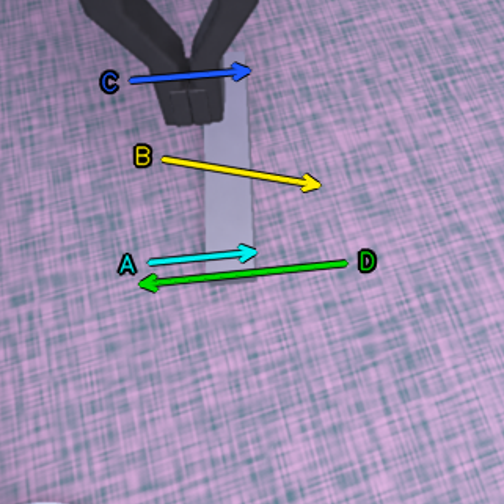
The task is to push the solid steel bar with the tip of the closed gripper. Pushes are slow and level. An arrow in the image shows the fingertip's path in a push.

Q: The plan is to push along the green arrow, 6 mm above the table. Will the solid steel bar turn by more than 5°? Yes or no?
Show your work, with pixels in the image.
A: The push goes from (344, 263) to (142, 284).
In the image, it goes mostly left.
The center of mass is at (228, 160).
The push's line passes below the center of mass.
Pushing left, below the center of mass, turns it clockwise.
Answer: Yes
